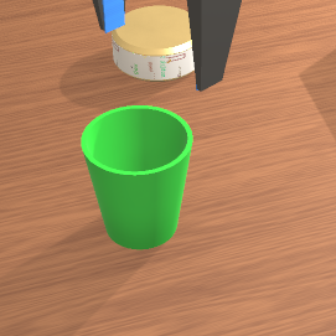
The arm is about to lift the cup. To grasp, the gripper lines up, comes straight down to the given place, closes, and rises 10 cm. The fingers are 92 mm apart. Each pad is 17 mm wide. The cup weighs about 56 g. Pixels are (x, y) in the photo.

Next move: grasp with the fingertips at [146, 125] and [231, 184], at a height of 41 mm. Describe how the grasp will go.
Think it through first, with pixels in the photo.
Way in: clear.
The fingers overlap it by 39 mm from their tips.
They only catch its edge, so the first finger pushes it aside.
Answer: A finger catches its edge, and pushes it aside.
